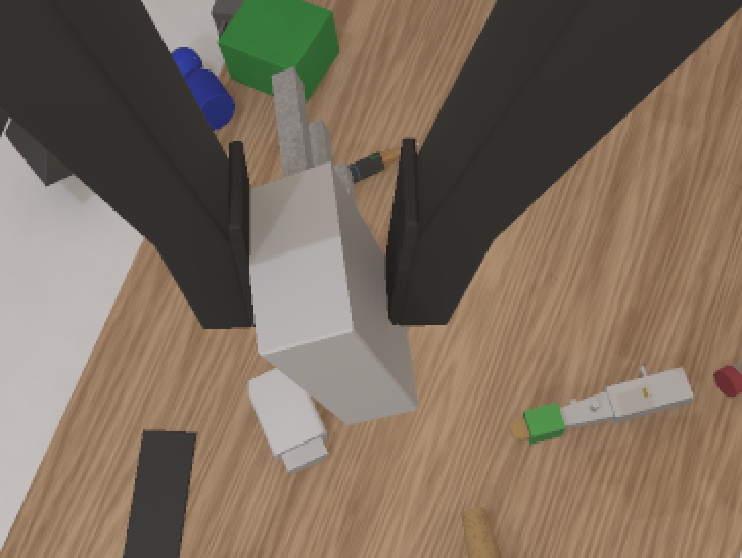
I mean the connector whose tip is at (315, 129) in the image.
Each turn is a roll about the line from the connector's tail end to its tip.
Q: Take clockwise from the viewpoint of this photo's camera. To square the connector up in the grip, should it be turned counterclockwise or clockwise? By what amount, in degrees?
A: Clockwise, 19 degrees
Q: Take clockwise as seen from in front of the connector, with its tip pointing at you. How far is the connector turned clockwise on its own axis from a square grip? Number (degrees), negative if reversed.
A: +19
